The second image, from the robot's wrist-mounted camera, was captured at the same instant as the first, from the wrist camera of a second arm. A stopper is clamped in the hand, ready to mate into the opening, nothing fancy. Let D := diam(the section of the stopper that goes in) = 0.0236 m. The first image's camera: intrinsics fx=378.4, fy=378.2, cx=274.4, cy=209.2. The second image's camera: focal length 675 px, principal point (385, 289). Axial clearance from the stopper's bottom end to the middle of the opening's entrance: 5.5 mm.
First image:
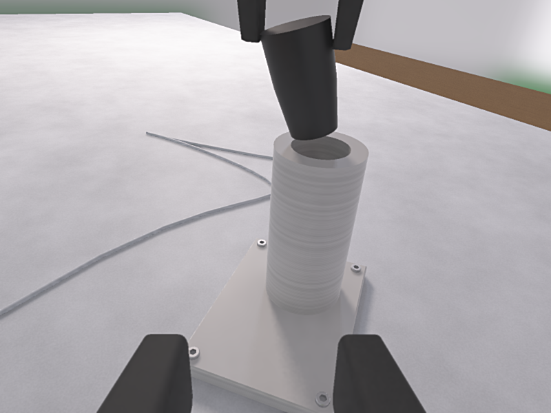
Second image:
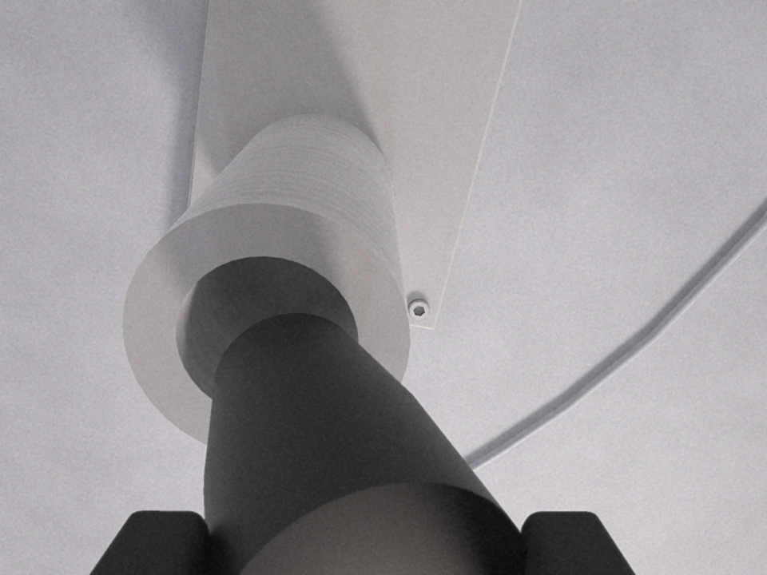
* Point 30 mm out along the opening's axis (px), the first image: (331, 67)
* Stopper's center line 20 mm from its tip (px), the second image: (326, 476)

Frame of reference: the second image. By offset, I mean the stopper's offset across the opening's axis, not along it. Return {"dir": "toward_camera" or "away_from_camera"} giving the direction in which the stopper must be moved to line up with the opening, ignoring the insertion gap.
{"dir": "toward_camera"}

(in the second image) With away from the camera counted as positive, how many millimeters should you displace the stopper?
-1.9 mm
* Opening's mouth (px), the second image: (267, 341)
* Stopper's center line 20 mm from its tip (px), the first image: (304, 79)
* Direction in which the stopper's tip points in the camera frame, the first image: [0.23, 0.82, 0.52]
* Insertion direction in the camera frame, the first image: [-0.06, 0.84, 0.54]
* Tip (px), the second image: (290, 382)
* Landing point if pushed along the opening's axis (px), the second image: (295, 361)
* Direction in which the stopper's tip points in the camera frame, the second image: [-0.30, -0.35, 0.89]
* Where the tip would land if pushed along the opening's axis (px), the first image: (312, 142)

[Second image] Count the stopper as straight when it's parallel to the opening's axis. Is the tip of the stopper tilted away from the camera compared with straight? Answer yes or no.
yes

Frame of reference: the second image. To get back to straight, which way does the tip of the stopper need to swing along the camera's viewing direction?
Toward the camera
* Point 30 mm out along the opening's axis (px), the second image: (220, 492)

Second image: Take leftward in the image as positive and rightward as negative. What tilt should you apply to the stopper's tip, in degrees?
-15°

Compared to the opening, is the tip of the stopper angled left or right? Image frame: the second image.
Left.
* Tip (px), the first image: (313, 130)
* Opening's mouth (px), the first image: (320, 146)

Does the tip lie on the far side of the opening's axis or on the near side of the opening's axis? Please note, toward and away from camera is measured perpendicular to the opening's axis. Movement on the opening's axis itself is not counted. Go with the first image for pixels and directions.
Far side

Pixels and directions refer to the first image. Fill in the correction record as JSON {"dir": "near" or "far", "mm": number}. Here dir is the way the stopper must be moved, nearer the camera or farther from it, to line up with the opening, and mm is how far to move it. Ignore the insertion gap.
{"dir": "near", "mm": 2.9}
